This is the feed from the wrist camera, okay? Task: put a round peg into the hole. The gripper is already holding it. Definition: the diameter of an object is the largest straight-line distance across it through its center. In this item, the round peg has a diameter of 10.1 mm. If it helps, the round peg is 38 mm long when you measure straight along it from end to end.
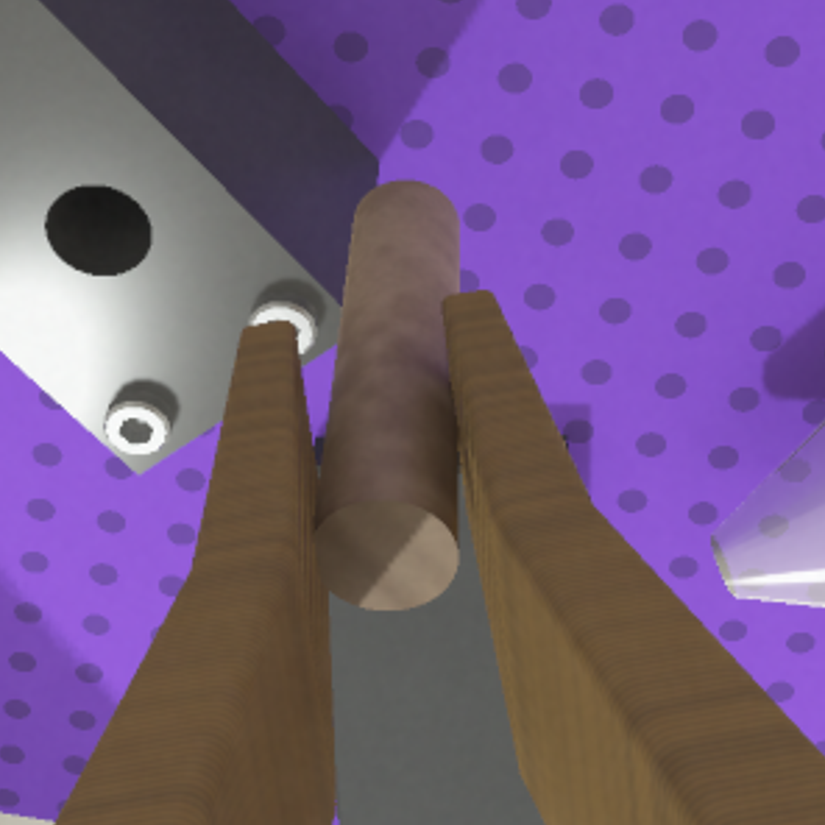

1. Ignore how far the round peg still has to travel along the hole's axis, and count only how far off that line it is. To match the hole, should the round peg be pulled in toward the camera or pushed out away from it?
Pushed out

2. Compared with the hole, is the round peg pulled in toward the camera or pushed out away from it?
Pulled in

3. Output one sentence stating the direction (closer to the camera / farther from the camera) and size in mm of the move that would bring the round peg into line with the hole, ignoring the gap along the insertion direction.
Move it 10 mm farther from the camera.

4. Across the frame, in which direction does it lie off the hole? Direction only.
right

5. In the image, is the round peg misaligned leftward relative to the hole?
No

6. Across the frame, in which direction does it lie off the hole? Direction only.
right
